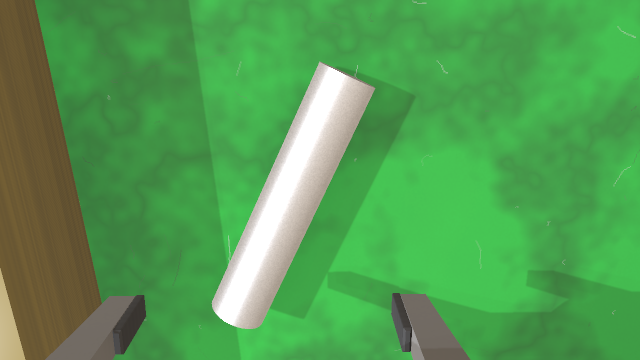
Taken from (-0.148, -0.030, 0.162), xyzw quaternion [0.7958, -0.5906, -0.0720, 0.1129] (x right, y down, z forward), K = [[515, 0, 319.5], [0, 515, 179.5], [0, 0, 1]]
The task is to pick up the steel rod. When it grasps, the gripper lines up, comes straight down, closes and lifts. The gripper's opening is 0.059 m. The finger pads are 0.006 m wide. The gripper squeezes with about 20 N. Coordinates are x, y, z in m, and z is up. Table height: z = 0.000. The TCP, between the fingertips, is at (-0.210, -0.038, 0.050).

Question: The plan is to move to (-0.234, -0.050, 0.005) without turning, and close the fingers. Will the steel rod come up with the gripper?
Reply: No.

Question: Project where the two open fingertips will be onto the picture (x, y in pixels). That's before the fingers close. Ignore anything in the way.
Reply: (207, 308) and (381, 307)

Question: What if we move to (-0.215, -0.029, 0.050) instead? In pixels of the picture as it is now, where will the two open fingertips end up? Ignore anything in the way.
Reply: (104, 315) and (348, 313)

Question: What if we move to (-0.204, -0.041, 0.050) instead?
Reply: (164, 287) and (411, 286)

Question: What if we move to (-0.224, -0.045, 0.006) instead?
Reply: (199, 283) and (377, 281)
